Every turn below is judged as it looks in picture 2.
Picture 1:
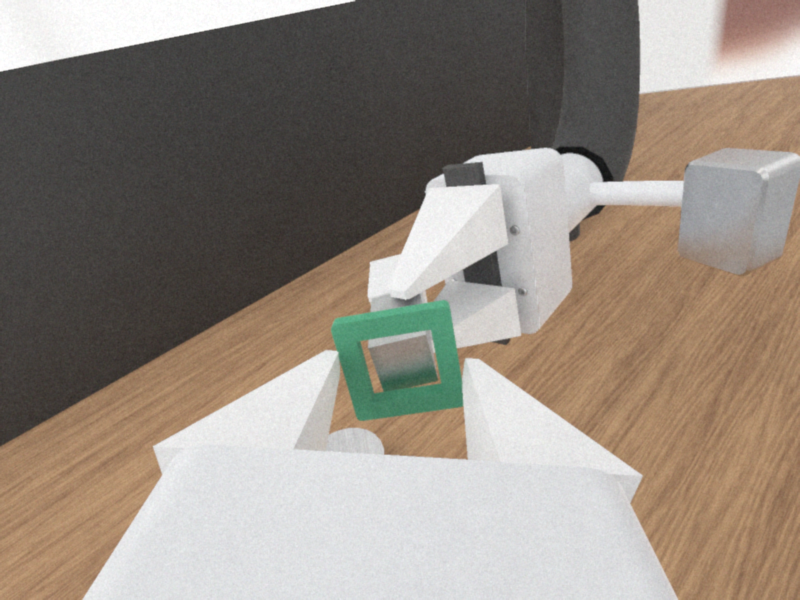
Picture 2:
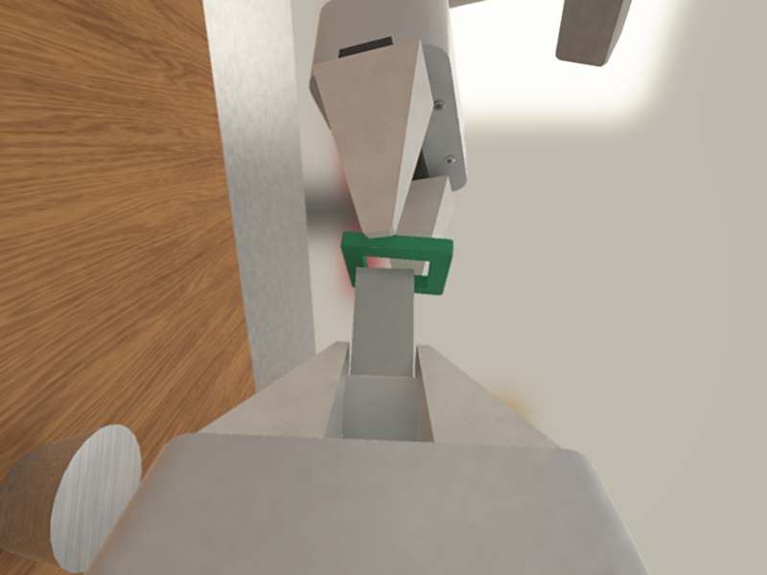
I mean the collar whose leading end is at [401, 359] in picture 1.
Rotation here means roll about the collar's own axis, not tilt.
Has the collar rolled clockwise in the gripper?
yes
